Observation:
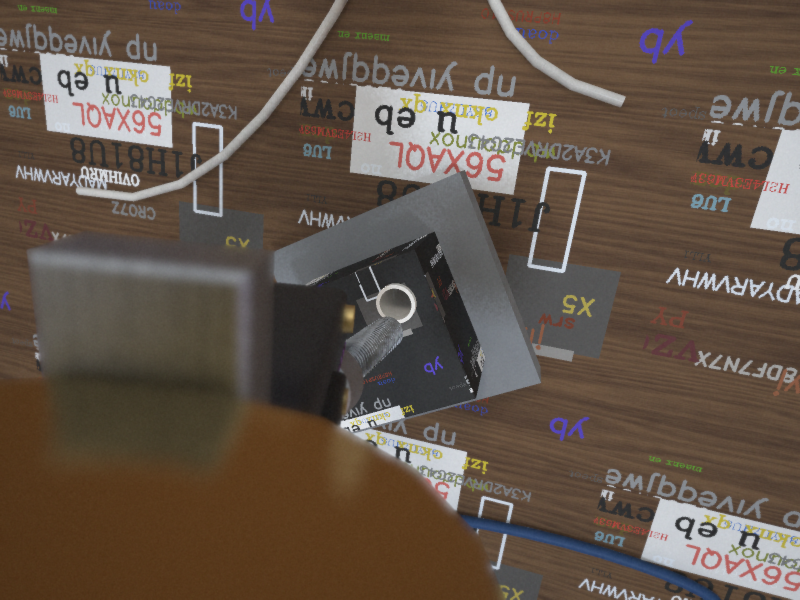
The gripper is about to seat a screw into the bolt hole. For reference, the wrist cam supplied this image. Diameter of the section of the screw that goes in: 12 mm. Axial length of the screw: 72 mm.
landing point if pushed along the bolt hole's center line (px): (399, 316)

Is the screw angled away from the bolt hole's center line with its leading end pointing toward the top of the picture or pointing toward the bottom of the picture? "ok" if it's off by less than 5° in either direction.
down

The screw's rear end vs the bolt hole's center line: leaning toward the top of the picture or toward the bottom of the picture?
up
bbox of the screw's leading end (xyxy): [373, 316, 403, 346]
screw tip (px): (388, 331)

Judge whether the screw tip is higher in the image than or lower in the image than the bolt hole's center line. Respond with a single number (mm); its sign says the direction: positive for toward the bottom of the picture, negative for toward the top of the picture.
5.0

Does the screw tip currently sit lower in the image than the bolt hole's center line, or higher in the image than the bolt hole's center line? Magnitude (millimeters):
5.0 mm lower
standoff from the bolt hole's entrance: 17.9 mm
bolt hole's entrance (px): (395, 304)
